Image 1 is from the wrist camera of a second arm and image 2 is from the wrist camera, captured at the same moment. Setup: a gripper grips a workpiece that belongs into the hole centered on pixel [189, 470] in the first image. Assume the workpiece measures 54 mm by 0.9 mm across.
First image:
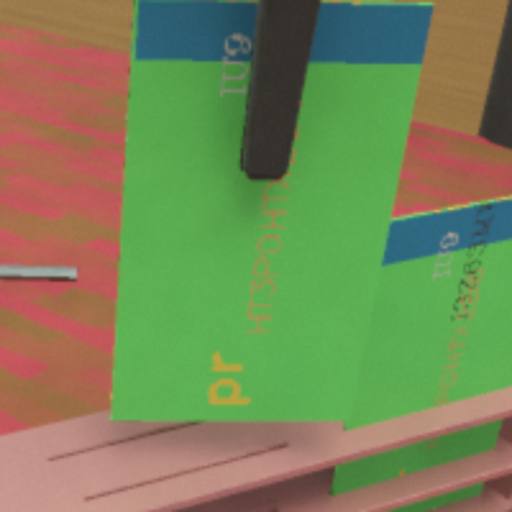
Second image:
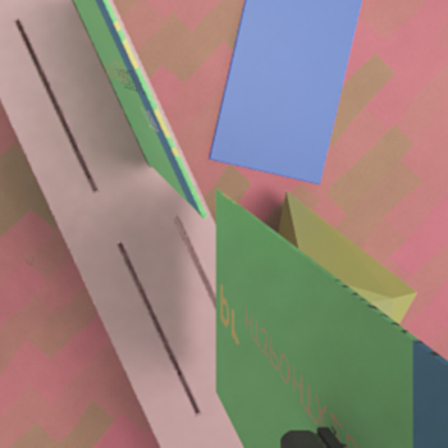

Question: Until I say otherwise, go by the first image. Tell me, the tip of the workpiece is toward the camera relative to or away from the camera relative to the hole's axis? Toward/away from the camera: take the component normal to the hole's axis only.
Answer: away
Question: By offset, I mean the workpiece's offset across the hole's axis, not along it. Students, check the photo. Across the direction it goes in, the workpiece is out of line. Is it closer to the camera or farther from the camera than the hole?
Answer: Farther
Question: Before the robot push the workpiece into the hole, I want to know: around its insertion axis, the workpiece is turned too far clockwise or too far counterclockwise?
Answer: Too far clockwise
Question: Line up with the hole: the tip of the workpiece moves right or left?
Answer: left
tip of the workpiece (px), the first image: (230, 420)
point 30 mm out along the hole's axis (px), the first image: (202, 350)
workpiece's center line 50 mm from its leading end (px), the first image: (258, 200)
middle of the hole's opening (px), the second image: (215, 303)
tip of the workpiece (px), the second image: (217, 290)
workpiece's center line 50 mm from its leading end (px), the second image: (310, 417)
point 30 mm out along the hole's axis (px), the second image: (256, 362)
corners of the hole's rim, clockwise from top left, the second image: (175, 221), (179, 219), (255, 384), (251, 386)
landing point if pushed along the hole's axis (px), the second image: (204, 273)
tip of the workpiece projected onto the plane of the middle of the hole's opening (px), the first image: (225, 462)
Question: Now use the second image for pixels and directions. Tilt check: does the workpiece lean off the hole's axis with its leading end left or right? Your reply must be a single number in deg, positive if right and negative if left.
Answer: 0
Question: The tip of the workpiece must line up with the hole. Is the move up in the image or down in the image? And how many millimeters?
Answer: down, 8.6 mm
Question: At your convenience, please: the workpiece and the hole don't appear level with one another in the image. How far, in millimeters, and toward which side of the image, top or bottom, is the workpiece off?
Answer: Toward the top, 8.6 mm
